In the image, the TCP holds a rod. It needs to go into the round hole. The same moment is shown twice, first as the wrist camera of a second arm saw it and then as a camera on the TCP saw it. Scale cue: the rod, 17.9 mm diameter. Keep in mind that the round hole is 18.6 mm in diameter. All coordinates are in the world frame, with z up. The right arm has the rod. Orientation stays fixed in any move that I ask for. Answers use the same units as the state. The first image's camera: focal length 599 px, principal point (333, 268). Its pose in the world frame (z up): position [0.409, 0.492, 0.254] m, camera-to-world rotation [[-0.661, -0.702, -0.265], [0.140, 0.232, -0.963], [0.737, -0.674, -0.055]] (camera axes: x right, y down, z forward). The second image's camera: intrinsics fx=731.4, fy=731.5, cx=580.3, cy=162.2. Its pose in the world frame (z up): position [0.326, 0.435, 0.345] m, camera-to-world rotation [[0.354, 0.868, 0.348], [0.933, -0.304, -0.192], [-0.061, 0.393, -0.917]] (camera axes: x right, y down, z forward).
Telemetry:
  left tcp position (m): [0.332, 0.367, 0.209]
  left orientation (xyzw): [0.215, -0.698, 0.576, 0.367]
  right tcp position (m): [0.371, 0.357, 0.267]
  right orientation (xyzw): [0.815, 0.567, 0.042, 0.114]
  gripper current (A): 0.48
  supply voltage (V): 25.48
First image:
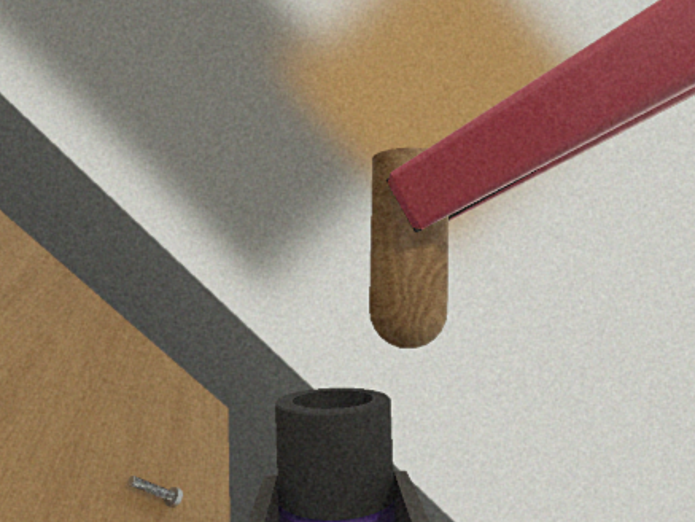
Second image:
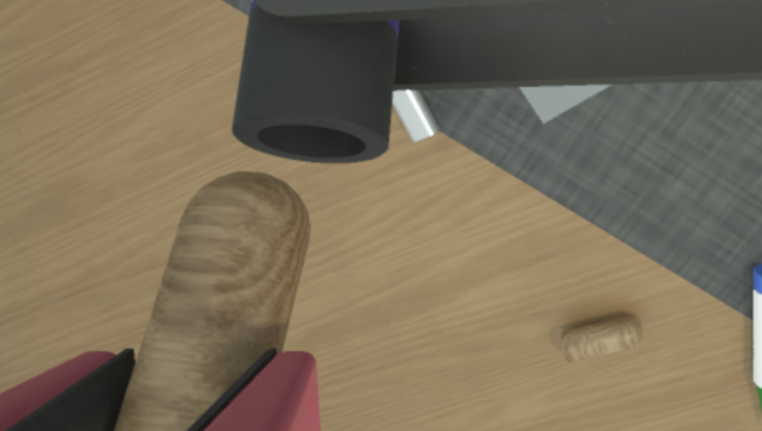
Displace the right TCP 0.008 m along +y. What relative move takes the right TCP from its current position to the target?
[0.000, 0.008, 0.000]
